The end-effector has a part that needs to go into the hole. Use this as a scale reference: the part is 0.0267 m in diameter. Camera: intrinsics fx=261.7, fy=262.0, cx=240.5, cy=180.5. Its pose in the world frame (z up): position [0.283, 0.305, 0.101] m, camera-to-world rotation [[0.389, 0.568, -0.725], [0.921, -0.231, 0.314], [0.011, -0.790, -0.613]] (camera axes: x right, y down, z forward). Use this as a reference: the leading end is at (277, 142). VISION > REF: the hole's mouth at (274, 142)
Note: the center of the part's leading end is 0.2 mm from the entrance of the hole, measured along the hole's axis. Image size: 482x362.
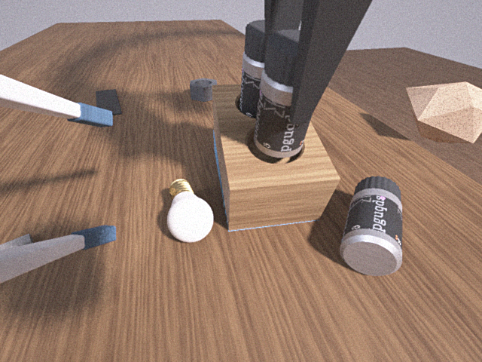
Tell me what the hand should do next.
Shift the part 1.5 mm left. Then push it straight in.

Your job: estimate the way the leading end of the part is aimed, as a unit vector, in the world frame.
[-0.23, 0.05, -0.97]

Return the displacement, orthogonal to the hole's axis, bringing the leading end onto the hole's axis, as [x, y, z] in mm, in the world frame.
[-1.1, -1.0, 0.2]

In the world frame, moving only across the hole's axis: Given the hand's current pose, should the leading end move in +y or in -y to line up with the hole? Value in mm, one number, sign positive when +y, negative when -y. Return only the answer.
-1.0

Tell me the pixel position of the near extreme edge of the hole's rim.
(270, 161)

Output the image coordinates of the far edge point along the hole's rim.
(278, 125)

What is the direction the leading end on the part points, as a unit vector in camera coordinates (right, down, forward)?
[-0.05, 0.63, 0.78]

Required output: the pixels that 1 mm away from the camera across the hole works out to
1.2

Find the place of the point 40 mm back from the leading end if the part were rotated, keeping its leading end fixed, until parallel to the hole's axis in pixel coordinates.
(291, 74)

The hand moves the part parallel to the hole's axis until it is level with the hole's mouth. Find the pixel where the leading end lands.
(277, 143)
